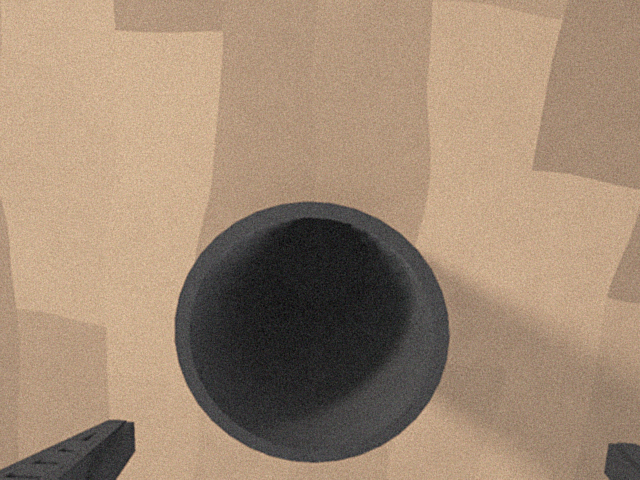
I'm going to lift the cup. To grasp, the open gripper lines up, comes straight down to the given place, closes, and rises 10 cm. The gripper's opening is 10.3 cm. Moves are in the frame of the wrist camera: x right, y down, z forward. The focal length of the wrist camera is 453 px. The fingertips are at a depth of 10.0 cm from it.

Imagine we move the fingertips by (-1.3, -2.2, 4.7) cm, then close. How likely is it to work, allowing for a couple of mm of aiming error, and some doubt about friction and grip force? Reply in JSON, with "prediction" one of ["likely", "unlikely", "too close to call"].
{"prediction": "likely"}

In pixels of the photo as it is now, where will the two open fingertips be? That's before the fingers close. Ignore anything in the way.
(154, 305) and (471, 318)

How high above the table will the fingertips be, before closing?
4.5 cm

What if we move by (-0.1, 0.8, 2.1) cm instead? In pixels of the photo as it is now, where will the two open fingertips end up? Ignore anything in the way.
(165, 431) and (552, 449)

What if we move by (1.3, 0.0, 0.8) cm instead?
(202, 421) and (637, 441)
